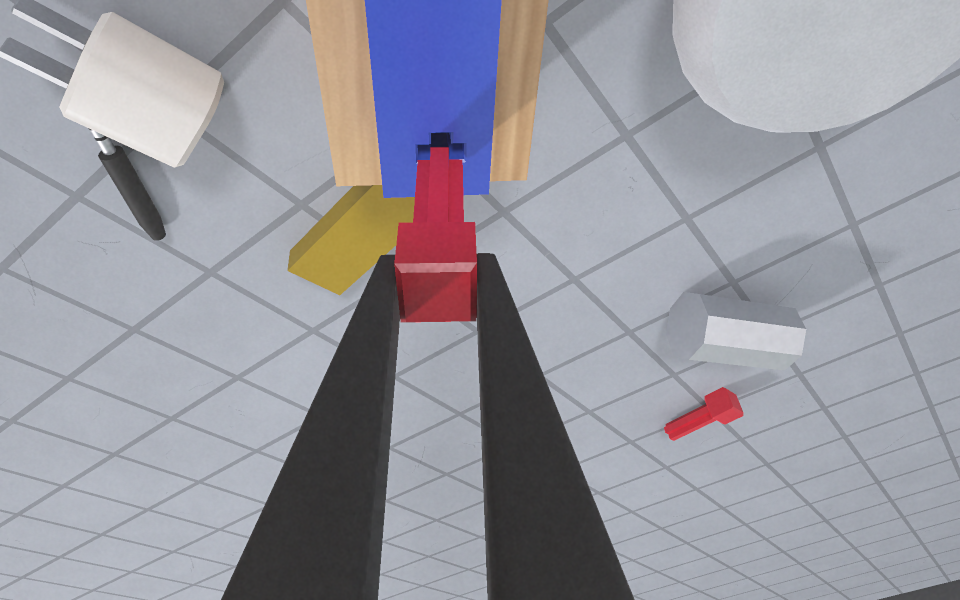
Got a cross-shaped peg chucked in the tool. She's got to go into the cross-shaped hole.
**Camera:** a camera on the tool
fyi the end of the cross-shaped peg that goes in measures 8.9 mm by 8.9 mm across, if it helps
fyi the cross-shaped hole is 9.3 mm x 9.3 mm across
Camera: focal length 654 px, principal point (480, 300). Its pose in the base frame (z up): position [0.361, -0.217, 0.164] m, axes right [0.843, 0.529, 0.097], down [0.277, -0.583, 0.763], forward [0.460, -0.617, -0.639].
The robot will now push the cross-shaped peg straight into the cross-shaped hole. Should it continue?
No. Swing the cross-shaped peg's back end 4° right and 8° away from the camera, pivoting on its tip. Shift the cross-shaped peg 1.3 mm toward the camera. Then push it straight in.

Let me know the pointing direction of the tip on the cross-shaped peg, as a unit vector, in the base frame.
[0.13, -0.08, -0.99]

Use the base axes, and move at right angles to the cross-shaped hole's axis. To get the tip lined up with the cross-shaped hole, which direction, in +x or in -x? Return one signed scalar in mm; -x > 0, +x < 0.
0.4

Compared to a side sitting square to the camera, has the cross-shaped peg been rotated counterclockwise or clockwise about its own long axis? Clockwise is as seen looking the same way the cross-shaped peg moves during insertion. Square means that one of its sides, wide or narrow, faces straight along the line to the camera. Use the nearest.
counterclockwise

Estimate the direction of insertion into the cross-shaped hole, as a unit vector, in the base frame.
[0.00, 0.00, -1.00]

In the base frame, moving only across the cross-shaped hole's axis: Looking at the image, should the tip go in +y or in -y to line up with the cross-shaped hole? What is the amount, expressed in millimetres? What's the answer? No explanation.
+y, 1.3 mm

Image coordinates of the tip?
(440, 166)

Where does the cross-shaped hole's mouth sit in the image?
(441, 153)

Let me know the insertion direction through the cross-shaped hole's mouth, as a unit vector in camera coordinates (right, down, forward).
[-0.10, -0.76, 0.64]

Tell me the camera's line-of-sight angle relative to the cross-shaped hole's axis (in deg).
37°

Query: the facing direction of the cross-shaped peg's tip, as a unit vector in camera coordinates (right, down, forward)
[-0.03, -0.68, 0.74]

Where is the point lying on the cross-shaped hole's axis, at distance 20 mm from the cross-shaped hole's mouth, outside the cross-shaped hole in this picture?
(447, 221)

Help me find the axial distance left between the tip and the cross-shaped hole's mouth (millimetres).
2.4 mm

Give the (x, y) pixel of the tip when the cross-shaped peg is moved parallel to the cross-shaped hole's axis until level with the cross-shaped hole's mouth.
(439, 158)
